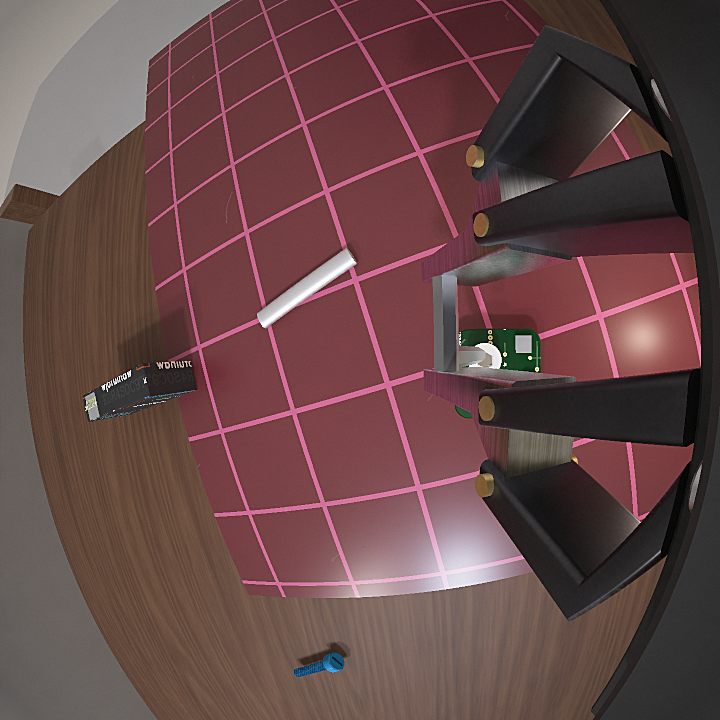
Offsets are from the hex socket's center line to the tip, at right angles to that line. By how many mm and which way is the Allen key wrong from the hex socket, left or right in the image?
3 mm left

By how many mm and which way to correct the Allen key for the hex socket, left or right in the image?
3 mm right

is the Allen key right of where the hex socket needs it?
no

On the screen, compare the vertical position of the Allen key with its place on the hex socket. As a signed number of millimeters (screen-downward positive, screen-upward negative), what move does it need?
+2 mm

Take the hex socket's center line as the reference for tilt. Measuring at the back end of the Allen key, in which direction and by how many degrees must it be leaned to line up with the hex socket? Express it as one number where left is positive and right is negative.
-9°

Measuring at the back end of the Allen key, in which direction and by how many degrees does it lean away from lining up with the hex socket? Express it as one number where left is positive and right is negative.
+9°
